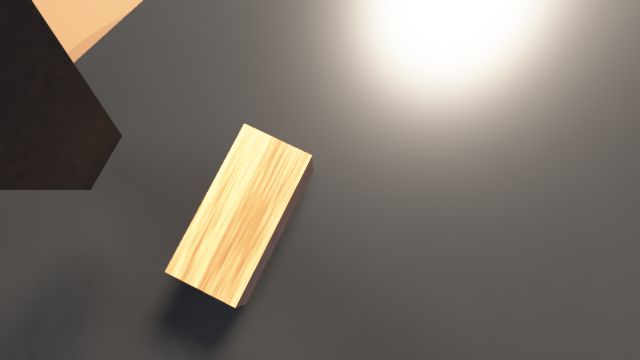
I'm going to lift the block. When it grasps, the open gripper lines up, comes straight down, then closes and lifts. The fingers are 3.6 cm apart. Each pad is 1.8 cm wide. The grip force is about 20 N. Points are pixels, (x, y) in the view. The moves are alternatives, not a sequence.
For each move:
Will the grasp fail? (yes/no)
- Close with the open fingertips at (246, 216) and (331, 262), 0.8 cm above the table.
yes
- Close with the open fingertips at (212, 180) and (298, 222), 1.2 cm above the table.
no
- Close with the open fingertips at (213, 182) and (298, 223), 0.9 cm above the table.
no
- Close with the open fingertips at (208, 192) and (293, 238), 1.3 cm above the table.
no
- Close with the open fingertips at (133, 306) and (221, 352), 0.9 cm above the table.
yes
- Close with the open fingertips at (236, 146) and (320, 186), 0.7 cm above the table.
no
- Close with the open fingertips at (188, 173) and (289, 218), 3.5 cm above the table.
yes
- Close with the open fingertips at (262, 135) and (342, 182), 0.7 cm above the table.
yes
